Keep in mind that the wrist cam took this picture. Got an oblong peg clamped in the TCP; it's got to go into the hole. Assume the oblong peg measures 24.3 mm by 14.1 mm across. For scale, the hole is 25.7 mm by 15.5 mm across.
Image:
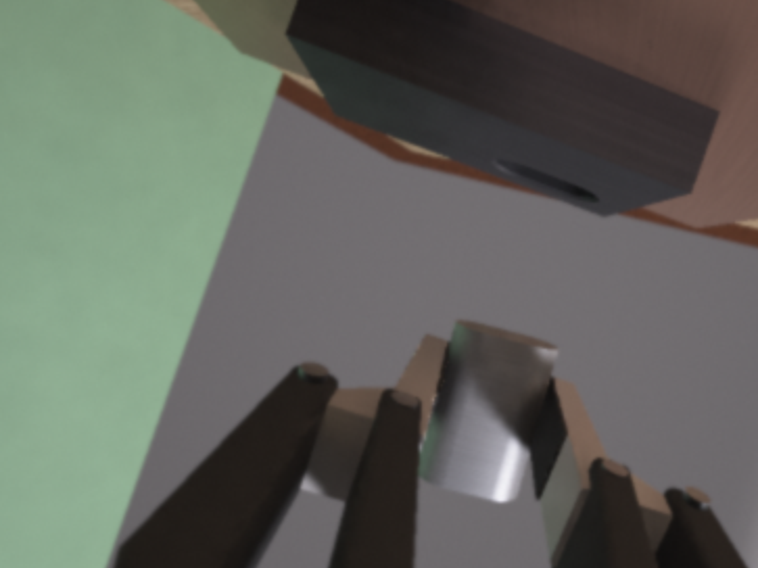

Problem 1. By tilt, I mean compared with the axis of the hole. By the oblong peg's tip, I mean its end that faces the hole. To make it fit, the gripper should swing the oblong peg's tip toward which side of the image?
Right
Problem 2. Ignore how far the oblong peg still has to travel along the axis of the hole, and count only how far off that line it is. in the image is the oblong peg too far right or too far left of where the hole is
too far right
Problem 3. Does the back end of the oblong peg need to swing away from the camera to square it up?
No
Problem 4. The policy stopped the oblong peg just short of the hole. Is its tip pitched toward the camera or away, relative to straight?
Its tip is pitched toward the camera.
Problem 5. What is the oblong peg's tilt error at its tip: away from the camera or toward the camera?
The tip is off by 4° toward the camera.
